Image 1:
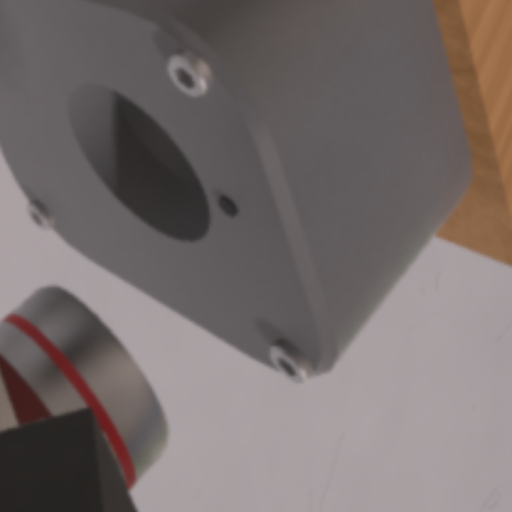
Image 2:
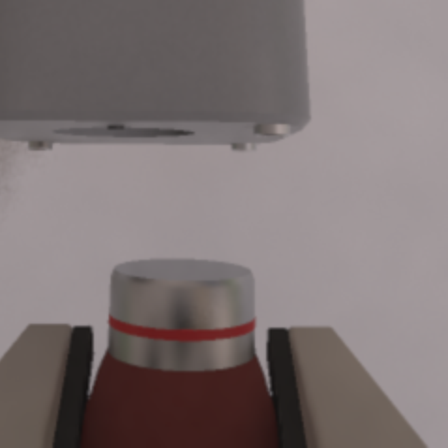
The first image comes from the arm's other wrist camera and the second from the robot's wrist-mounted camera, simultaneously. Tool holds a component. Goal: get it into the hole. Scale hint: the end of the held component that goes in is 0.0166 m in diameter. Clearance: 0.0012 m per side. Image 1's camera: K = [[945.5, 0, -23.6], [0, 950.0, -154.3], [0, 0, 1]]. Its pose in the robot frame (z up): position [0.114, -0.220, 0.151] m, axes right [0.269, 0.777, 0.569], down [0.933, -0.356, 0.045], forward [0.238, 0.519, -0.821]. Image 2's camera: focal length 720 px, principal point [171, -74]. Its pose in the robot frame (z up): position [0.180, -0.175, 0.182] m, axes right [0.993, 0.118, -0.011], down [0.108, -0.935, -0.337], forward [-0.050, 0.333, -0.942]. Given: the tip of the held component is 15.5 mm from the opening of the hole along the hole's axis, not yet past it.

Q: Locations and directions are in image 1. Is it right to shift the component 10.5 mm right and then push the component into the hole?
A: Not yet. That move goes the wrong way. Tilt the component's rear end 2 degrees right, pivoting on its leading end. Move the component 10.5 mm left. Then slide it straight in.

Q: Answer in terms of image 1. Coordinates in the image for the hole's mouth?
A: [134, 162]

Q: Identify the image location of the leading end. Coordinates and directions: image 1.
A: [103, 362]

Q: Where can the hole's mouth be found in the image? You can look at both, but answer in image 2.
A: [123, 132]

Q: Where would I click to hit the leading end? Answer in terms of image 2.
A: [182, 268]

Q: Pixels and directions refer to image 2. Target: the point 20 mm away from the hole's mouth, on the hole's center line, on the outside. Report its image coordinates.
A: [119, 302]

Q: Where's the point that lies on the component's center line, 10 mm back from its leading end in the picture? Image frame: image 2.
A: [180, 367]

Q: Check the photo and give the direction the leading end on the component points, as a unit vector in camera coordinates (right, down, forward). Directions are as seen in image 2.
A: [0.02, -0.96, 0.29]

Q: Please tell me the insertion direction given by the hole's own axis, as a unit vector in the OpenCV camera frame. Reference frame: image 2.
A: [0.01, -0.94, 0.34]

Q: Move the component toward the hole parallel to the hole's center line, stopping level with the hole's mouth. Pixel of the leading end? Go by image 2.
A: [182, 129]

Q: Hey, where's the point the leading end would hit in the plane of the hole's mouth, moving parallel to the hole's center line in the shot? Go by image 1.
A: [209, 248]
